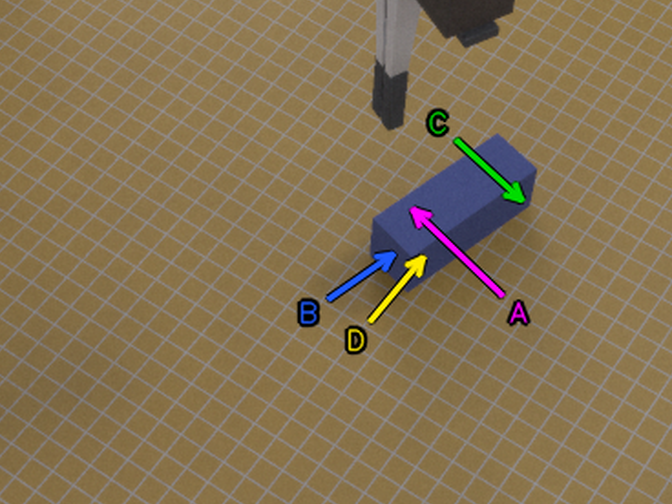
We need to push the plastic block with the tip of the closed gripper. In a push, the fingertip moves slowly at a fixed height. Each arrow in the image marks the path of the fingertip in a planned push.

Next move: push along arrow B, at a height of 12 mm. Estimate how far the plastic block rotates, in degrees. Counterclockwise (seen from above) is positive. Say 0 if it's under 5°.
0
